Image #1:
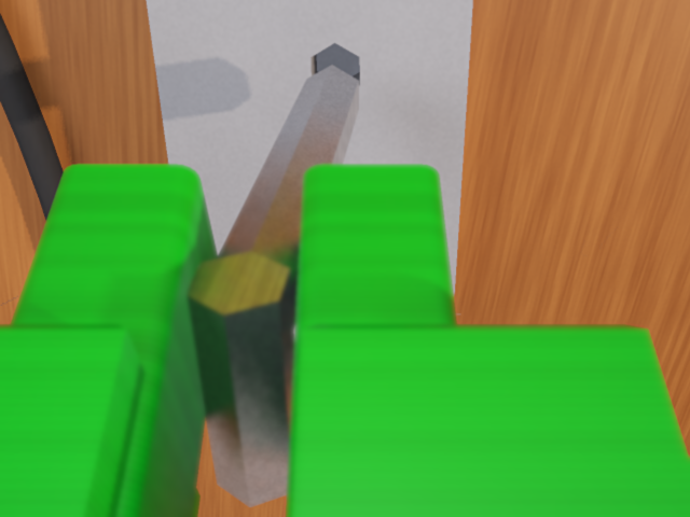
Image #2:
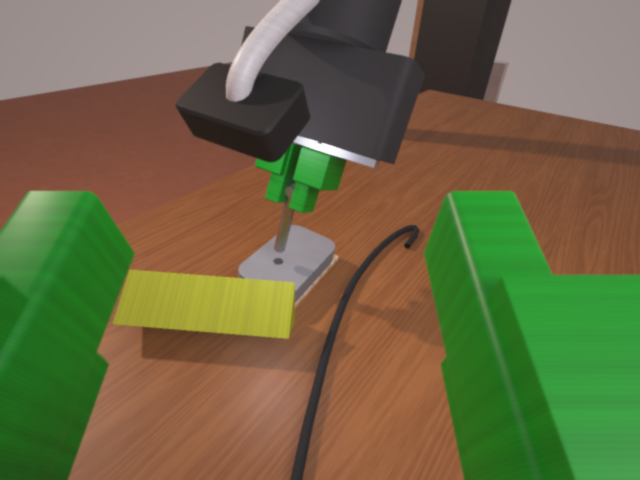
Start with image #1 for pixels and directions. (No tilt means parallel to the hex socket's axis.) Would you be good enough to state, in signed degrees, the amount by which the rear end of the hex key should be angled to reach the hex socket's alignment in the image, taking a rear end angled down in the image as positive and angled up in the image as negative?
-7°

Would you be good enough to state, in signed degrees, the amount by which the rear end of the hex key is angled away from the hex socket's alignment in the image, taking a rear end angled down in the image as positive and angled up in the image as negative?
+7°

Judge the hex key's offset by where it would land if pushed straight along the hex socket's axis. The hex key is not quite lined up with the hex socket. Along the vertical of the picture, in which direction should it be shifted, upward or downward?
Upward

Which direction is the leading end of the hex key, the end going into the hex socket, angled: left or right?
right

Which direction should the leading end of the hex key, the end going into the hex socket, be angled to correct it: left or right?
left

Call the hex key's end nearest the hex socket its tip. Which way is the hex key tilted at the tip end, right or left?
Right
